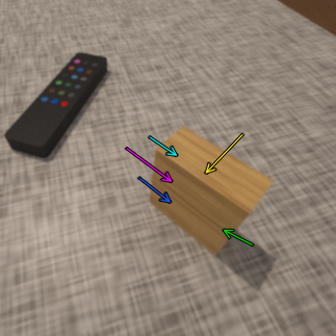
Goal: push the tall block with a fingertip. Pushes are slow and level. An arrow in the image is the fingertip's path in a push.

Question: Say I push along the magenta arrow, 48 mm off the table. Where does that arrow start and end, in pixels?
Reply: From [126, 148] to [171, 181]

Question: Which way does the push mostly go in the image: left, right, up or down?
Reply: right

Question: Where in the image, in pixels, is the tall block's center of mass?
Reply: [199, 193]

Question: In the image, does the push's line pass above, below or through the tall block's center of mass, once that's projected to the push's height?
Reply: Below it

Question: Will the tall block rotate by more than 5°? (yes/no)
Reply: yes
